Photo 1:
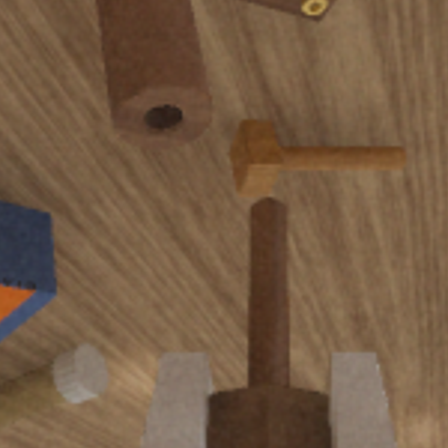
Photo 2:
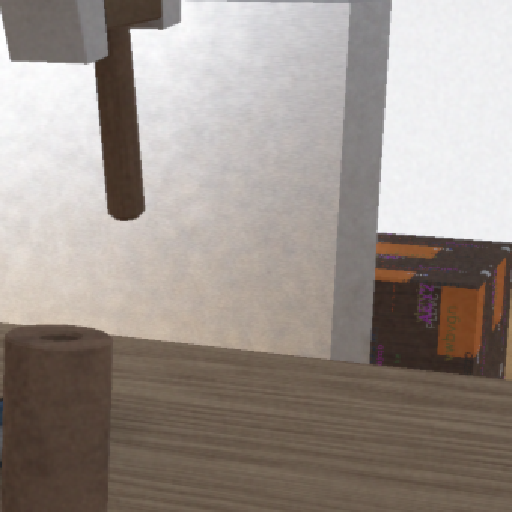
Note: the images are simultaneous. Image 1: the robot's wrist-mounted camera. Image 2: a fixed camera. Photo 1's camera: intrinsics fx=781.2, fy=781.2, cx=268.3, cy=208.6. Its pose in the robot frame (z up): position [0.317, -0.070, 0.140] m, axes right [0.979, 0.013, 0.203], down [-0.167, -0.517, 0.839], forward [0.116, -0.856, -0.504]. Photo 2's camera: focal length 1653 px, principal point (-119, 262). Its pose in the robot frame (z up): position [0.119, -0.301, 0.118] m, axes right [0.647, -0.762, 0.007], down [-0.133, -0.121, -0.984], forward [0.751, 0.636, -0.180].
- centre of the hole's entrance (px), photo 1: (163, 120)
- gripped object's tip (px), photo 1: (268, 203)
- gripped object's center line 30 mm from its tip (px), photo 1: (268, 400)
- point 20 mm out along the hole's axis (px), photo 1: (182, 230)
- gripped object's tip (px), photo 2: (126, 217)
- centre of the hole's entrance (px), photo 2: (58, 335)
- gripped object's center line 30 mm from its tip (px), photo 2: (109, 20)
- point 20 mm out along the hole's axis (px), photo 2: (62, 201)
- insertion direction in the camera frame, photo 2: [-0.01, 0.98, 0.18]
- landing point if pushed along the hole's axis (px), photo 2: (123, 323)
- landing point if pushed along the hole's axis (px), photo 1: (248, 118)

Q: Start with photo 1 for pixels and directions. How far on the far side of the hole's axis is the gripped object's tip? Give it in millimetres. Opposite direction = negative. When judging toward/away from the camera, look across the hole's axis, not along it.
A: 3.8

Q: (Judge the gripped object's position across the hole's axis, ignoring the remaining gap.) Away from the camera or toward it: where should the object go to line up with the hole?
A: Toward it

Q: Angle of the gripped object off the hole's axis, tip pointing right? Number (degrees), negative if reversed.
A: 11.6

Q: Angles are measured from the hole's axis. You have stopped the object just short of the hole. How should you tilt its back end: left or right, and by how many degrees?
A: Right, 11.6°

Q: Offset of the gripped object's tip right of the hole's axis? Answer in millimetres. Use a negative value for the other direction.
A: 13.0

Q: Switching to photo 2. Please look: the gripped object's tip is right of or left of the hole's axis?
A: right

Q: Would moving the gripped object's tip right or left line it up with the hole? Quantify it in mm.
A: left, 9.6 mm
